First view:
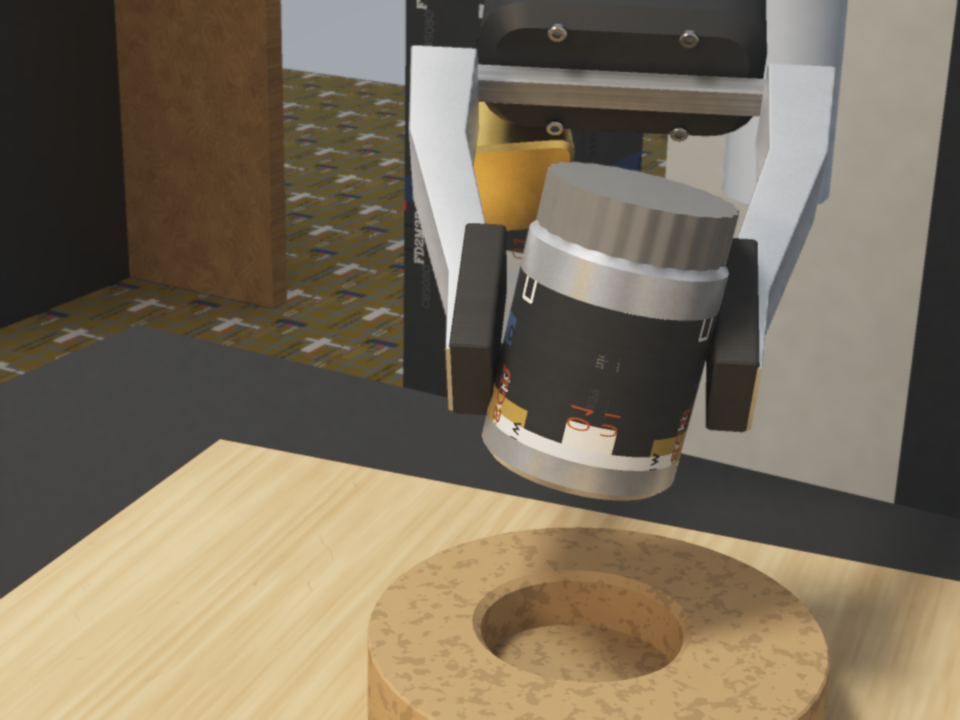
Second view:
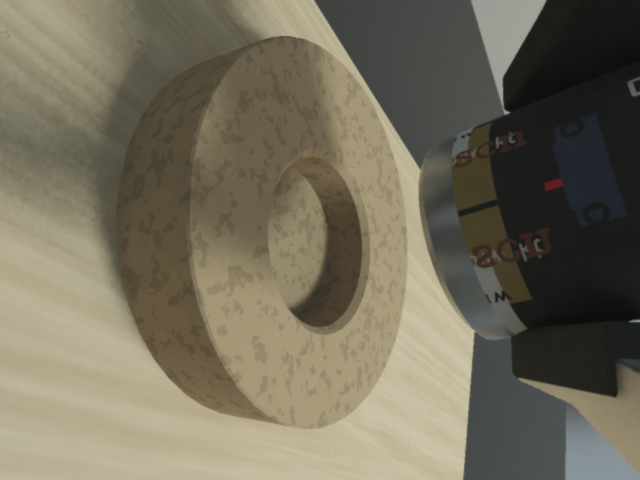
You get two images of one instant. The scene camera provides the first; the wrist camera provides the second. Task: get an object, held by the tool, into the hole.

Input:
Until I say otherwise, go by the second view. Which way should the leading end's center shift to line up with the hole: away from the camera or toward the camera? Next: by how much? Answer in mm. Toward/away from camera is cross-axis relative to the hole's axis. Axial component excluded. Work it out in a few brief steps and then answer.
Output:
The second view: leading end at [462, 240], hole at [327, 240]
The first view: leading end at [575, 462], hole at [581, 622]
Let g be the gap along the axis, d the offset away from the second view's camera, and s the offset downward in the second view
s ≈ 2.3 mm
In the second view it looks 31.1 mm out along the axis: 0.84 g + 0.54 d - 0.01 s = 31.1
In the first view it looks 37.1 mm out along the axis: 0.87 g - 0.49 d - 0.11 s = 37.1
Solving: g = 40.2 mm, d = -4.9 mm
So: away, 4.9 mm
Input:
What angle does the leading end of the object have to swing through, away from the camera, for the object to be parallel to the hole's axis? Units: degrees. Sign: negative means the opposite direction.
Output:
-2
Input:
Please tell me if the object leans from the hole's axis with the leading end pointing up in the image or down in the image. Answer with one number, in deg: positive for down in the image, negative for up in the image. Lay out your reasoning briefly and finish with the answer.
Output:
Leading end at [462, 240]
30 mm back along its center line: [608, 201]
If it were straight, that would be at [614, 230]
The difference has a component of 29.8 px up in the image
At about 5.09 px/mm, that's 29.8 / 5.09 = 5.9 mm
Its rear end leans asin(5.9 / 30) = 11° that way, so its leading end points down in the image
So: +11
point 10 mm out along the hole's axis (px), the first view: [583, 586]
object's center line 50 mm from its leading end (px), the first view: [626, 260]
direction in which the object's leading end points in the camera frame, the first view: [-0.21, 0.93, 0.29]
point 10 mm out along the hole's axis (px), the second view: [357, 238]
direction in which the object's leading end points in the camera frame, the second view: [-0.78, 0.26, 0.57]
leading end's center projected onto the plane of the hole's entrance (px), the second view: [317, 249]
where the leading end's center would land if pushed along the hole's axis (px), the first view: [568, 612]
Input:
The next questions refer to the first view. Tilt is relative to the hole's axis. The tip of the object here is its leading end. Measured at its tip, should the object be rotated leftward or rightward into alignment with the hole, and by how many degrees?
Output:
Rightward, 10°
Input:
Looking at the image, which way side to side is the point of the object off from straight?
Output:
Left
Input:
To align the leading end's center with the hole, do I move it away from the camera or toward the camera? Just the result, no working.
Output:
toward
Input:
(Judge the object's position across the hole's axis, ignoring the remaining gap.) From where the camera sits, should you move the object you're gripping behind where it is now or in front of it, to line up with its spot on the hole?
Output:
In front
